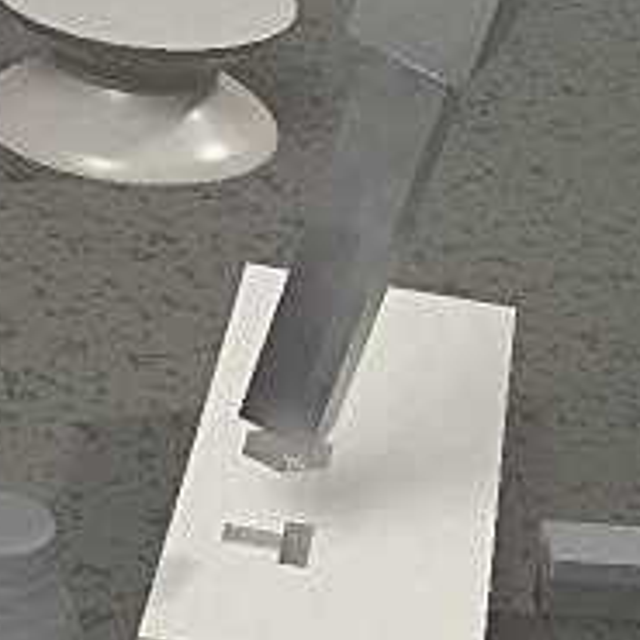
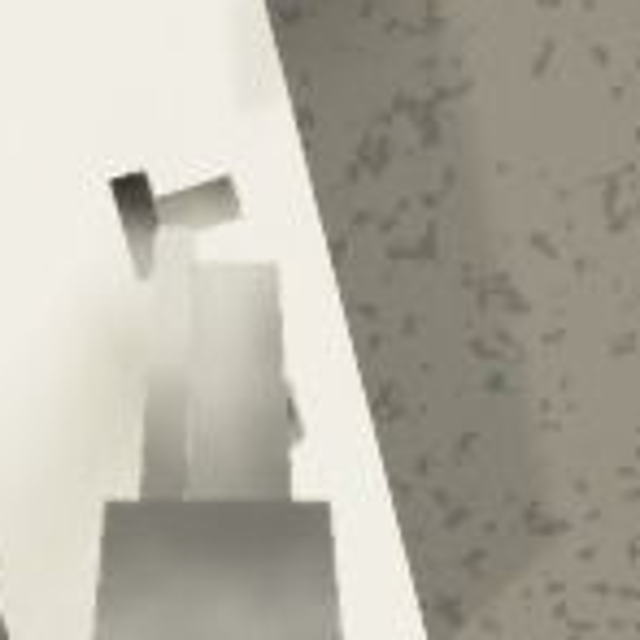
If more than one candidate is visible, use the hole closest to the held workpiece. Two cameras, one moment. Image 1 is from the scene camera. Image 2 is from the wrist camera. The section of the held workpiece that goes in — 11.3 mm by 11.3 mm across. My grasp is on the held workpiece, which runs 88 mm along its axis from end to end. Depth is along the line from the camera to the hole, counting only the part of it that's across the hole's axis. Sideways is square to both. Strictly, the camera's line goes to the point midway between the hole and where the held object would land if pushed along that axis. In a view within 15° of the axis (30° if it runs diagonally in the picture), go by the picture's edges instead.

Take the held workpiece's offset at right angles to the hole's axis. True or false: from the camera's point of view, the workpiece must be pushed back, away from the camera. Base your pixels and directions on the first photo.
True
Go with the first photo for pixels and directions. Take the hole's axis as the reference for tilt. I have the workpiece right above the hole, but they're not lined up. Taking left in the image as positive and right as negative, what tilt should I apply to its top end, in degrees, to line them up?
10°
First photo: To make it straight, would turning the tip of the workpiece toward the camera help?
Yes
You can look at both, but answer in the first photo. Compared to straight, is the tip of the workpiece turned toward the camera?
No
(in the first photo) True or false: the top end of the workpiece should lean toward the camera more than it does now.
False
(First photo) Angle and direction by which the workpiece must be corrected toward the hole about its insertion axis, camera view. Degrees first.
15° counterclockwise
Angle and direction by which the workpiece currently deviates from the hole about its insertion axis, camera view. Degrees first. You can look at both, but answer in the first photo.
15° clockwise
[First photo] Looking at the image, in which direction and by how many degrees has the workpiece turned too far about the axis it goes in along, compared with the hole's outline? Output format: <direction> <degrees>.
clockwise 15
